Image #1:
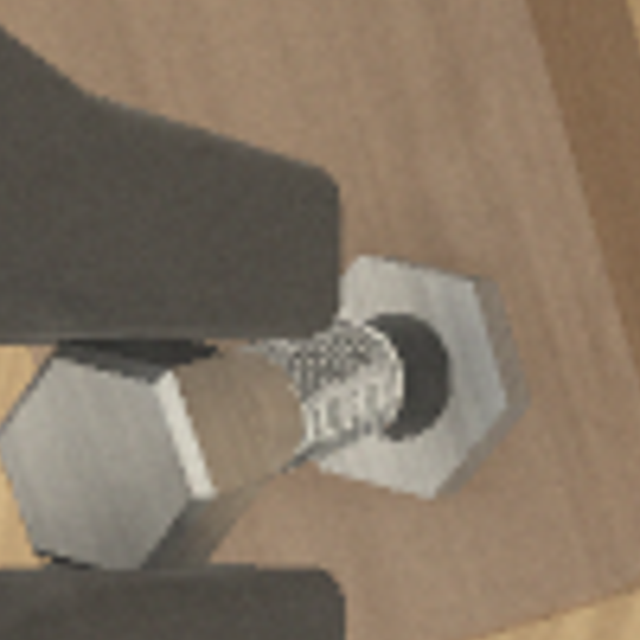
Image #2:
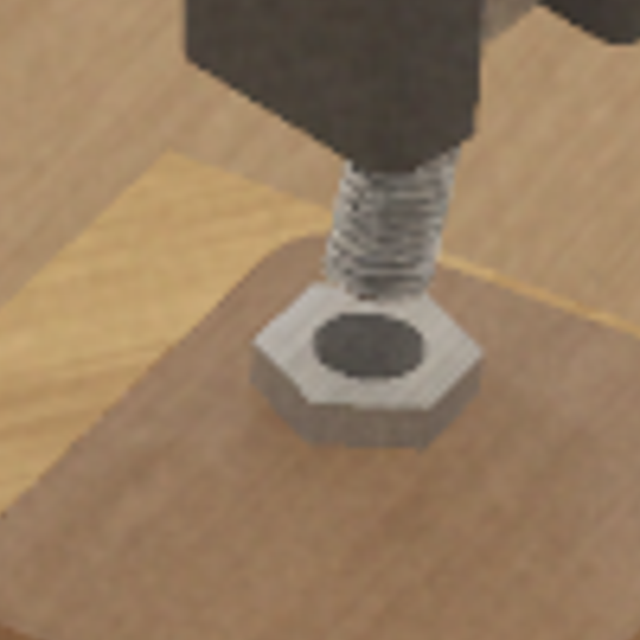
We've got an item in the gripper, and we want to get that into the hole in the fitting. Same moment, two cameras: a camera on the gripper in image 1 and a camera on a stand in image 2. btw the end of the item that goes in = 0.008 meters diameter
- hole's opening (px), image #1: (394, 376)
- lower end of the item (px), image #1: (351, 379)
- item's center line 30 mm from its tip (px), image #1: (99, 465)
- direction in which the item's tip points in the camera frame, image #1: [0.43, -0.17, 0.88]
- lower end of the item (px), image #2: (376, 277)
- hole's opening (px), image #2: (369, 346)
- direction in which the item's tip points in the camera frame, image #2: [-0.08, 0.80, 0.60]
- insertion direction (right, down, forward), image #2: [0.02, 0.75, 0.66]
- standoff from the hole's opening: 6 mm
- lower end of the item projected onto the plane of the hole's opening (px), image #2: (369, 346)
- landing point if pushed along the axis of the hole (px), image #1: (394, 376)
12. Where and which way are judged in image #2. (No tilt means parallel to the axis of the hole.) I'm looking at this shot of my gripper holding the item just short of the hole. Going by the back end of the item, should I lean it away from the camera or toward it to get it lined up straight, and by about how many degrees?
Toward the camera, 5.5°
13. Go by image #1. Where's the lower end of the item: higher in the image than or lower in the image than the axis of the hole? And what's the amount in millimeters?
0 mm
